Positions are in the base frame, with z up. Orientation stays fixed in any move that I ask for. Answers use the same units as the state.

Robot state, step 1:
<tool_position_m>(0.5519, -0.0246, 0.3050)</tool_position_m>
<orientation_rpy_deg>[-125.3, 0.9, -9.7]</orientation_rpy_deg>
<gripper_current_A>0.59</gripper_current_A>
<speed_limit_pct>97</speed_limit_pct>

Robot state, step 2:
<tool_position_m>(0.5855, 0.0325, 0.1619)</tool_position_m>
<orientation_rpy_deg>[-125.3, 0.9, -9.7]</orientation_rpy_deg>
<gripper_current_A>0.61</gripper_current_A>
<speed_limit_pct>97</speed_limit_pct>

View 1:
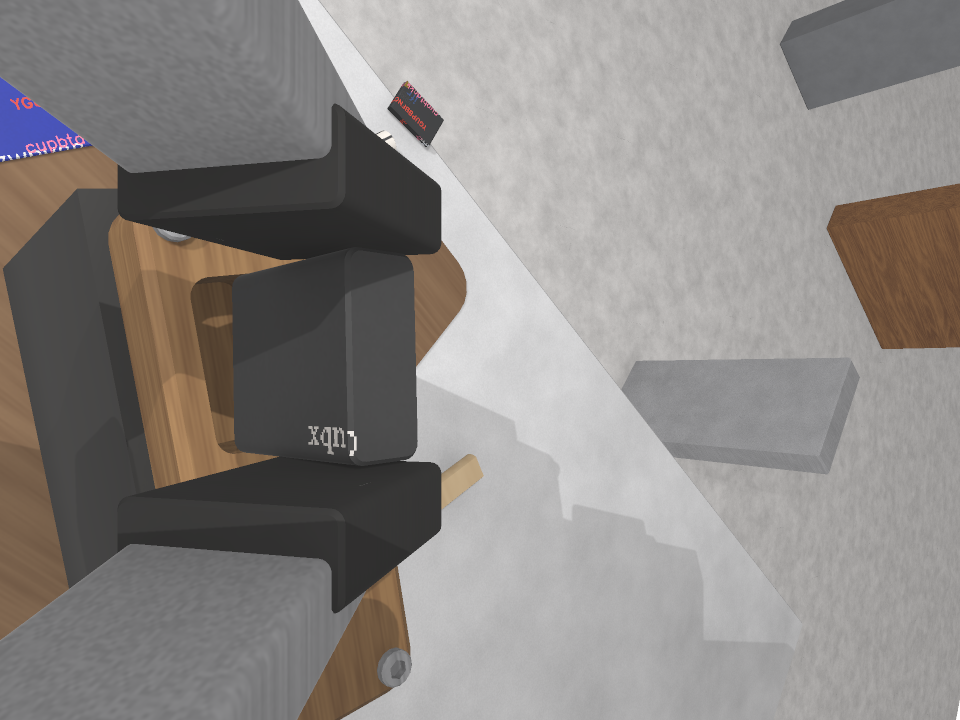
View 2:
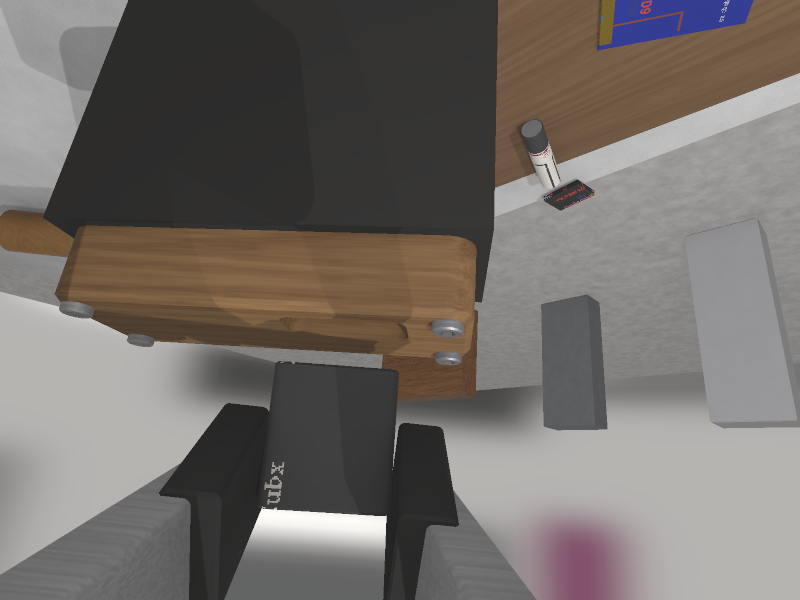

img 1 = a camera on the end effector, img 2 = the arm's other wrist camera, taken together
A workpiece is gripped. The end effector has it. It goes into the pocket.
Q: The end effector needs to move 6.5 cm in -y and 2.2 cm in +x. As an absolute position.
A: (0.6075, -0.0325, 0.1619)
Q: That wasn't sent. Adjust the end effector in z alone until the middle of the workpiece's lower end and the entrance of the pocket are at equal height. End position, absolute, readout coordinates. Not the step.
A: (0.5855, 0.0325, 0.1528)
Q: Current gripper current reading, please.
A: 0.61 A
